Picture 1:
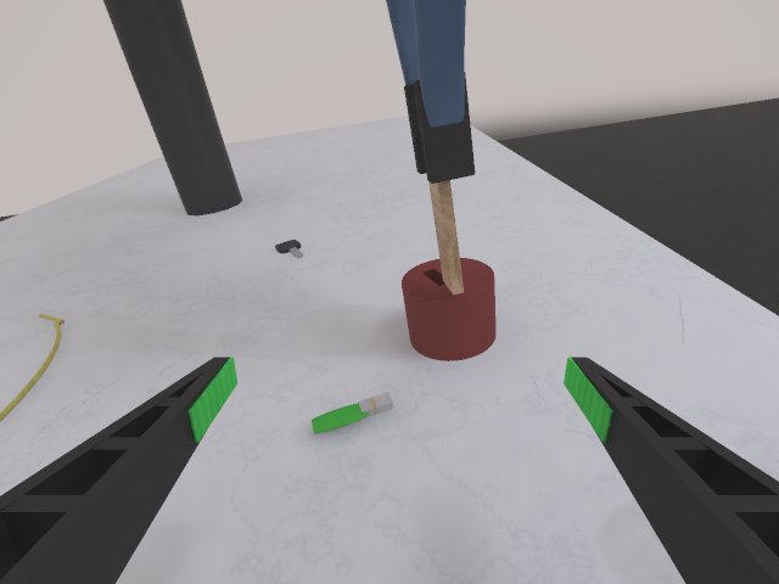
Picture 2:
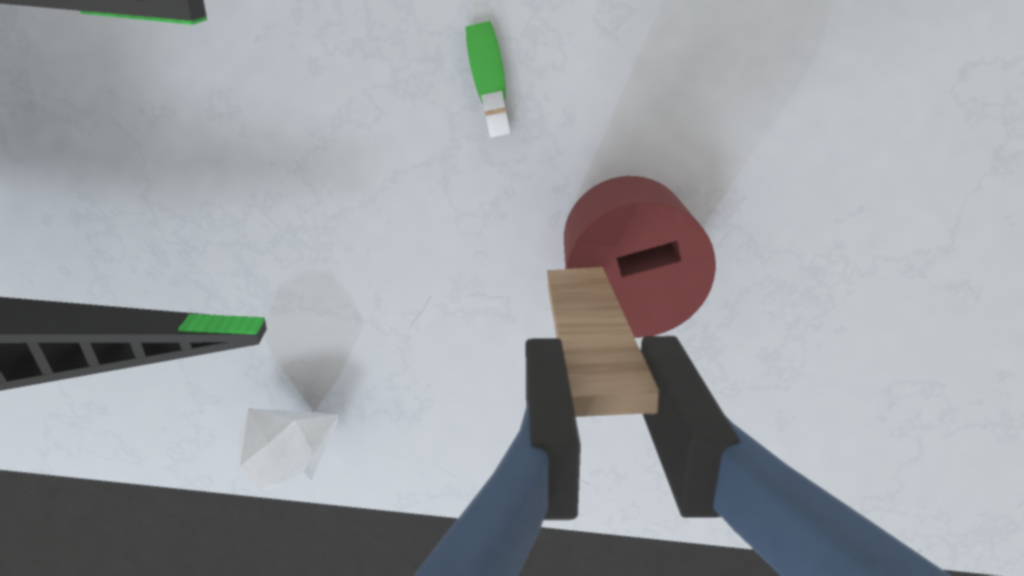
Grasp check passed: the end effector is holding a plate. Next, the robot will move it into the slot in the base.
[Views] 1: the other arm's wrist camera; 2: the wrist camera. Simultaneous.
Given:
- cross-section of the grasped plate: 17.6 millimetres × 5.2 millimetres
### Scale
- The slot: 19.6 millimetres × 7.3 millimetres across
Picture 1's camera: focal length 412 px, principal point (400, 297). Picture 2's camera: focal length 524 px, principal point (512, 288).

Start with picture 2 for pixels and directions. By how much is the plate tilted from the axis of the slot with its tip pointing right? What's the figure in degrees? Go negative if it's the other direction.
-4
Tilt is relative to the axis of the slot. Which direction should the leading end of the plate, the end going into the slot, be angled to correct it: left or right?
right
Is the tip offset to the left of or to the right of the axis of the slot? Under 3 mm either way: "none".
Left
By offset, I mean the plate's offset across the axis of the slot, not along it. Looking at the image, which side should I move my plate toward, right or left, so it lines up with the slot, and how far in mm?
Right, 24 mm
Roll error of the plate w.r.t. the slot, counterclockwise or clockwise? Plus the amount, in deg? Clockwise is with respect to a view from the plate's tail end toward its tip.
Clockwise, 15 deg
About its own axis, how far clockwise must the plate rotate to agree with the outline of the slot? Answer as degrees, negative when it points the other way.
-15
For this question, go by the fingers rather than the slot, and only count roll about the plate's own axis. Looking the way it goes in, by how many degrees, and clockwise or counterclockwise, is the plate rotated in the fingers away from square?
It's rotated 2° counterclockwise away from square.
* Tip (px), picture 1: (453, 286)
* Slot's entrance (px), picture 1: (436, 276)
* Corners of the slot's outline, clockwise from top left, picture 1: (421, 272), (433, 268), (451, 281), (439, 285)
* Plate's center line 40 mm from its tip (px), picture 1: (441, 202)
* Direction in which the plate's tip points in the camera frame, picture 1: [0.18, 0.89, 0.42]
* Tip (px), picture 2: (574, 276)
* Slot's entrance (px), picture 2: (649, 259)
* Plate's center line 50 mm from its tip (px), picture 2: (598, 355)
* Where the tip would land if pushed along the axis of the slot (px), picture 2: (573, 269)
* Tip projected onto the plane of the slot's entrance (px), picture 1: (454, 296)
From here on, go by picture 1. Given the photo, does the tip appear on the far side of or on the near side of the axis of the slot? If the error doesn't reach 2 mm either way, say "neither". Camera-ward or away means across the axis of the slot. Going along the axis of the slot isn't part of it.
Near side
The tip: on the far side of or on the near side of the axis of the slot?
Near side
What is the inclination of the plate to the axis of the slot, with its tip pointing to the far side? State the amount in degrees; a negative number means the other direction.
-4
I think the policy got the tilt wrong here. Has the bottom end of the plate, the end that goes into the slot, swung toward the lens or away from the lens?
toward
